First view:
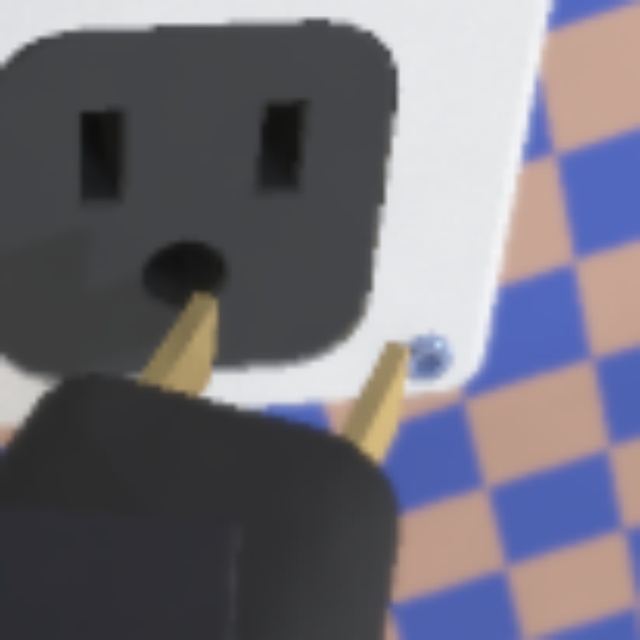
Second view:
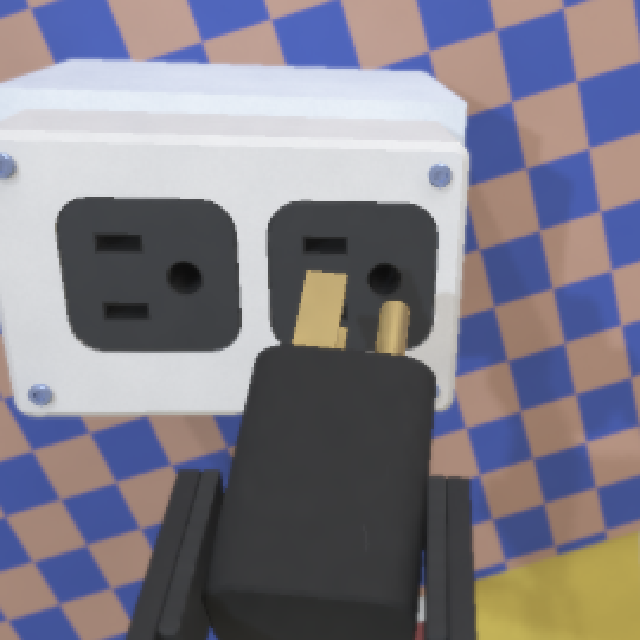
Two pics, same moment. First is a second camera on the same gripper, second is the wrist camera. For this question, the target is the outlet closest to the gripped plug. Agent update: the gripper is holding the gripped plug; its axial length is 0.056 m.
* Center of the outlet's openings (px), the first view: (188, 212)
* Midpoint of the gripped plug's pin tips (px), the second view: (359, 304)
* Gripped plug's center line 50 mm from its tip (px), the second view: (318, 586)
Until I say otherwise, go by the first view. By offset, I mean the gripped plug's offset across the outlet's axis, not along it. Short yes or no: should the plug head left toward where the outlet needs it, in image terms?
Yes
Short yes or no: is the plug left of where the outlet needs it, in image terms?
No
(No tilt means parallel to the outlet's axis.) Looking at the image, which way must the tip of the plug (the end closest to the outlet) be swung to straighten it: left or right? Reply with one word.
left
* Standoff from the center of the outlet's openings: 22.6 mm
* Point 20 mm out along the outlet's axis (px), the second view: (359, 315)
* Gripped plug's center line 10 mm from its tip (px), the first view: (245, 506)
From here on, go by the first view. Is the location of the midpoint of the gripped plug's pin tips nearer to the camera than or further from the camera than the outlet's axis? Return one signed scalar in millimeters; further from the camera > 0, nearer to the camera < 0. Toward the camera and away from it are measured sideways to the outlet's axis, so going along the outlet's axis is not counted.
+0.6
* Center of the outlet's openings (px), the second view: (353, 280)
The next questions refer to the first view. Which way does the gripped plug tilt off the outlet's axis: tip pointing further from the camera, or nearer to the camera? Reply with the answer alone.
Further
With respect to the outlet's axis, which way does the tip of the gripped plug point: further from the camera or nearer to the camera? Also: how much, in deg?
Further, 18.2°
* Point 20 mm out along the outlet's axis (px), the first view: (242, 402)
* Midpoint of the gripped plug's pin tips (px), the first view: (291, 424)
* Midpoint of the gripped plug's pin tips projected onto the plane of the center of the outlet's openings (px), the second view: (352, 265)
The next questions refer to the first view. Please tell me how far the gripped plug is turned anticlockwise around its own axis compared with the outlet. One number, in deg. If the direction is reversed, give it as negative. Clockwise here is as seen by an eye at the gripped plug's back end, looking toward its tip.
-0.7
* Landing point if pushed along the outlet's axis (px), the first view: (225, 209)
